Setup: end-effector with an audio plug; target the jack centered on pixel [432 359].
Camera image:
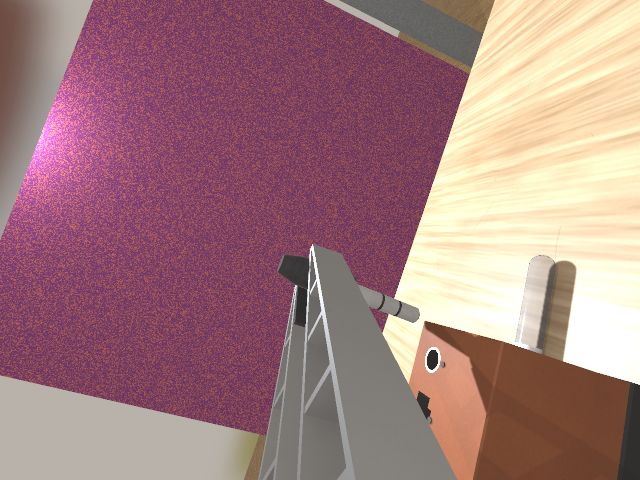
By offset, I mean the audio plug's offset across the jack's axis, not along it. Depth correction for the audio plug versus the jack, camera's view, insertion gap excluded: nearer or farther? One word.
nearer
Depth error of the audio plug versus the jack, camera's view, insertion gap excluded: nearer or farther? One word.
farther
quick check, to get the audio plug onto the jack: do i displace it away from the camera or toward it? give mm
toward the camera, 11.3 mm
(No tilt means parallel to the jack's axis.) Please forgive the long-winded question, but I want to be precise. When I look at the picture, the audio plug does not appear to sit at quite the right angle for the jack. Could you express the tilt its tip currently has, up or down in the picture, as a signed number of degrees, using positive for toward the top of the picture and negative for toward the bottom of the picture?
-3°
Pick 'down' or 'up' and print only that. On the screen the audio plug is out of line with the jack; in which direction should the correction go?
down
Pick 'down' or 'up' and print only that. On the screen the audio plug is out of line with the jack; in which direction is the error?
up
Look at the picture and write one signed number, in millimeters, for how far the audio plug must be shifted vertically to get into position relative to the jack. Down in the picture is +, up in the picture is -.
+13.6 mm
